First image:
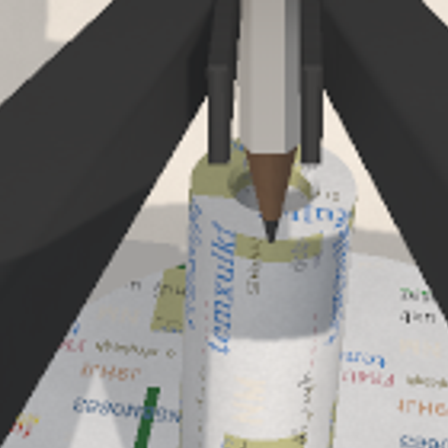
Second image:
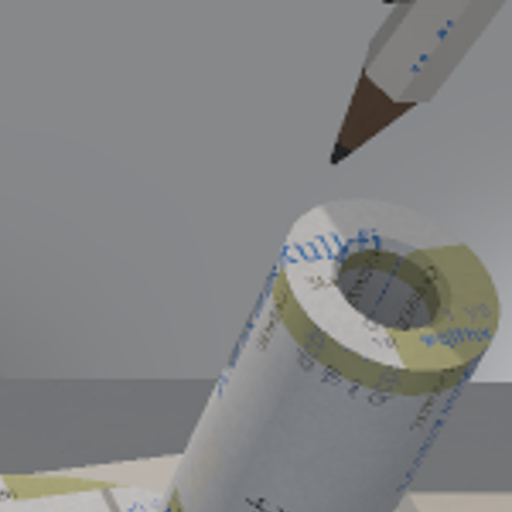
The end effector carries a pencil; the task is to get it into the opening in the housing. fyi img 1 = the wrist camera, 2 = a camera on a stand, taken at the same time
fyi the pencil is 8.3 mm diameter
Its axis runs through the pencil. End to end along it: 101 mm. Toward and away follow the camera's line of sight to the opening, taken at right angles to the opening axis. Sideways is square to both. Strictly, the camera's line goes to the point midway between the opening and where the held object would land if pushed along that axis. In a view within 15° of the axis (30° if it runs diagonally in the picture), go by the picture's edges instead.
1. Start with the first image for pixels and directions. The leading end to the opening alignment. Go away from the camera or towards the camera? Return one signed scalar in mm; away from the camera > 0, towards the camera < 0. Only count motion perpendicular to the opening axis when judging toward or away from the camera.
15
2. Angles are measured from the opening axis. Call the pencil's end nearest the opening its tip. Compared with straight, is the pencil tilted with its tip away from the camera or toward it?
It's tilted with its tip toward the camera.
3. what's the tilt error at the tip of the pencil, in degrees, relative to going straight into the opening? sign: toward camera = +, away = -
+8°
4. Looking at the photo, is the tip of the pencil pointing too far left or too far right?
It's pointing too far right.
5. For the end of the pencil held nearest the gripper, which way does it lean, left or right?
left
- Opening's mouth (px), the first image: (273, 184)
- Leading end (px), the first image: (271, 240)
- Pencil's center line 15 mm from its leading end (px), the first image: (270, 132)
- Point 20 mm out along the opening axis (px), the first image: (282, 58)
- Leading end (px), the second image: (333, 161)
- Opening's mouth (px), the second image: (392, 283)
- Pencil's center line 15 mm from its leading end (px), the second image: (404, 65)
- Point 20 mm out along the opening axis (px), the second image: (468, 137)
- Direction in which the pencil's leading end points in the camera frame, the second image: [-0.37, 0.43, 0.82]
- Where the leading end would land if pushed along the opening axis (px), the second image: (325, 177)
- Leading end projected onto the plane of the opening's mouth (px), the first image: (270, 255)
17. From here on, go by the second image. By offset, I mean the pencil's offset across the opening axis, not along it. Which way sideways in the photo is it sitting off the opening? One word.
left
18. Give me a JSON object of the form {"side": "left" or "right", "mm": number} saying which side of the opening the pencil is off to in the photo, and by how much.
{"side": "left", "mm": 11}
